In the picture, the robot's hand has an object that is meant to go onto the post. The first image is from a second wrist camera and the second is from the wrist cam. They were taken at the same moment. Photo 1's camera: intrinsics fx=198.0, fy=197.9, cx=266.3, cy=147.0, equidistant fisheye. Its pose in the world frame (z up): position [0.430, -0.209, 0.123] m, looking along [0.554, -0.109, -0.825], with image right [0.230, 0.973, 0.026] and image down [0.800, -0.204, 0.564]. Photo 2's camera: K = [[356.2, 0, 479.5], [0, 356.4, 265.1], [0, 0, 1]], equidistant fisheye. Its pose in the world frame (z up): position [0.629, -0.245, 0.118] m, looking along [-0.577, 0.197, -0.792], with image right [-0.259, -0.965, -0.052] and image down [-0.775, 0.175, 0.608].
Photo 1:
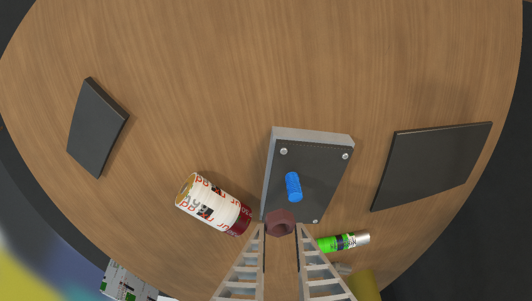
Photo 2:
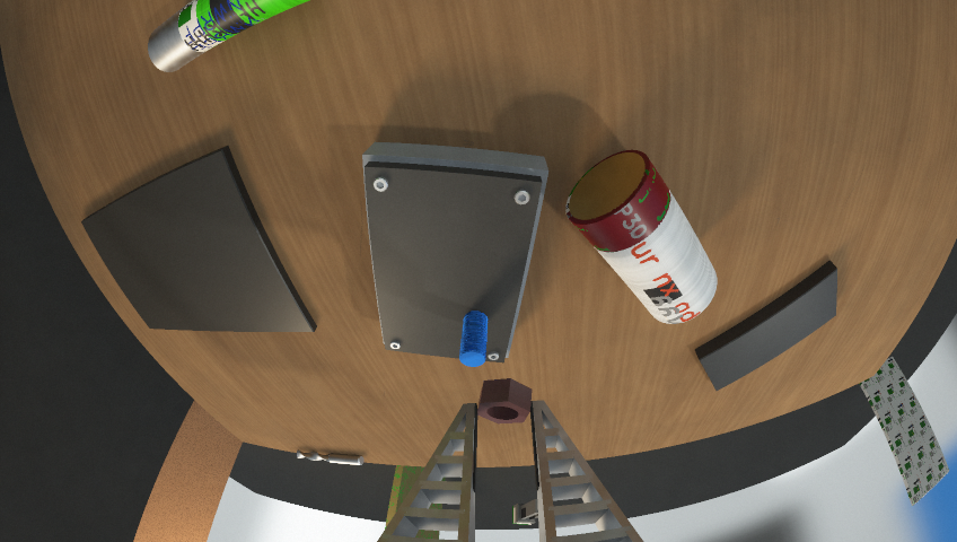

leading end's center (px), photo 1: (278,217)
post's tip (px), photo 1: (295,197)
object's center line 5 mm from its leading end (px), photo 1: (279,224)
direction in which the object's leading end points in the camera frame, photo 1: [-0.13, -0.50, 0.86]
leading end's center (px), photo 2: (505,390)
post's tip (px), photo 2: (472,359)
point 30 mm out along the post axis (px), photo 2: (466,433)
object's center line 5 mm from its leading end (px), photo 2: (503,403)
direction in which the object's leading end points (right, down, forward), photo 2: [0.15, -0.66, 0.74]
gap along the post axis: 14.3 mm
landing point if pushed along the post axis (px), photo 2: (505,357)
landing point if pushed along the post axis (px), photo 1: (276,200)
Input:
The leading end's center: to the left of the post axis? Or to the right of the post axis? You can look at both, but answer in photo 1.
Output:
left
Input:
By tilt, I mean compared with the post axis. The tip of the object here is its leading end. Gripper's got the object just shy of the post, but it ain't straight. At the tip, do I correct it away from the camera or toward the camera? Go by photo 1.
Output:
Toward
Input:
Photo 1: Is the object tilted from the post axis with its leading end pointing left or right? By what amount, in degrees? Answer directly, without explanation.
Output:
left, 6.3°
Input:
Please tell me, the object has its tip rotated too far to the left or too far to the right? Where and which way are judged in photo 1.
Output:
Too far to the left.
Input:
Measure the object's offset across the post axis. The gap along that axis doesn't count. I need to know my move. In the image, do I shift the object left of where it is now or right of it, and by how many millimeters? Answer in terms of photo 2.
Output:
Left of it, 12.1 mm
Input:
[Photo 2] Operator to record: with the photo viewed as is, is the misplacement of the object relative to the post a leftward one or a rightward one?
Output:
Rightward
